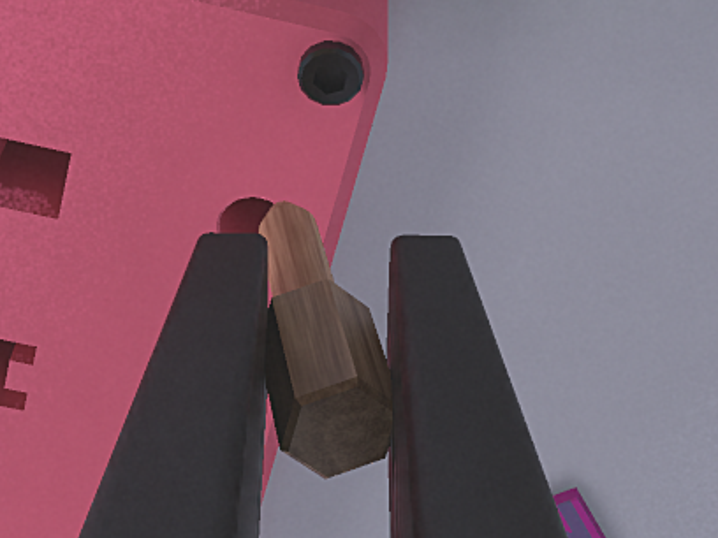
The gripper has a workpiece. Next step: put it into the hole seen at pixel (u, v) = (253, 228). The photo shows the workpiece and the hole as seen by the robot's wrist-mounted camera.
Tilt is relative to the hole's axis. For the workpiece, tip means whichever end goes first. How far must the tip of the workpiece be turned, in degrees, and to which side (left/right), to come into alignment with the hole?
12 degrees, right

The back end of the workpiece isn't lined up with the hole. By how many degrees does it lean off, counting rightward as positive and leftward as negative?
+12°

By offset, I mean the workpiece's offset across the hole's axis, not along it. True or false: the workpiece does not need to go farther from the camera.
False

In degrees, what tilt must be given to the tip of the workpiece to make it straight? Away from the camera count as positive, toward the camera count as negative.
-2°

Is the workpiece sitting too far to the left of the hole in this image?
No
